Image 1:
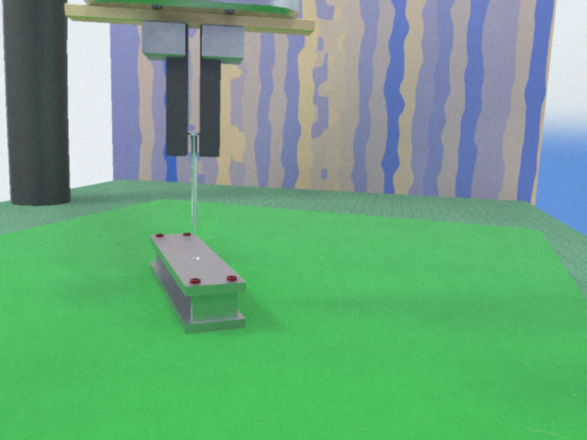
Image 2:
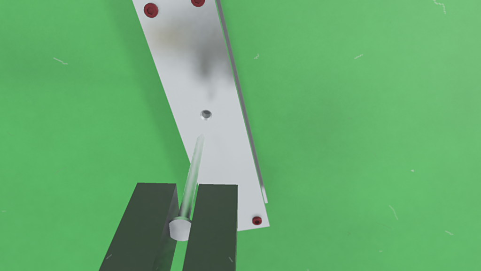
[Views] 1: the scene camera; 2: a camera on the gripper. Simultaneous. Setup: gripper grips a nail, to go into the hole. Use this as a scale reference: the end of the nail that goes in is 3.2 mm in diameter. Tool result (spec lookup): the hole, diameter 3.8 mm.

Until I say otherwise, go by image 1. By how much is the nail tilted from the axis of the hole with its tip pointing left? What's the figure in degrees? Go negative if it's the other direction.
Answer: -1

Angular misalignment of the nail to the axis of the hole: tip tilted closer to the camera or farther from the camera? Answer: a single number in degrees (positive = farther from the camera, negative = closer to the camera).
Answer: 3
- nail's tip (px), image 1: (195, 230)
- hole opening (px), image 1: (195, 258)
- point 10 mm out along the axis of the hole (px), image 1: (195, 240)
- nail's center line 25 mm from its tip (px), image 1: (194, 184)
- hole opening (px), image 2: (206, 115)
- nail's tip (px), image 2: (202, 134)
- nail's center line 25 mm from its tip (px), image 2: (194, 170)
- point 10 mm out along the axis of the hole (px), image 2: (203, 126)
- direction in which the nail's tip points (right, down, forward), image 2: [0.00, -0.46, 0.89]
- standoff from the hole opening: 15.4 mm
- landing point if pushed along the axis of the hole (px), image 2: (206, 115)
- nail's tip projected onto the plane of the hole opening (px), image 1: (195, 258)
